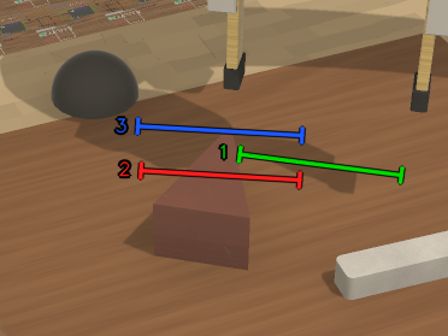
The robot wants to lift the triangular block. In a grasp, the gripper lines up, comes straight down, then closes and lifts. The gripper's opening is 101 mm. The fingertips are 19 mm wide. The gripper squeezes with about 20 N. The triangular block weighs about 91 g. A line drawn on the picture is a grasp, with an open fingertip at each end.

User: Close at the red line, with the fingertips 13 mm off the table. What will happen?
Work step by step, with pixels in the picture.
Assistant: Open fingertips: [140, 170] and [299, 180]
Way in: clear.
The fingers overlap it by 27 mm from their tips.
Width at the pads: 17 mm
Once gripped, the pads press on it about 20° from head-on.
Weight: about 91 g
Center of mass: [211, 206], 40 mm horizontally from the middle of where it's gripped
The pads can hold that.
Answer: It's held firmly, and lifts cleanly.
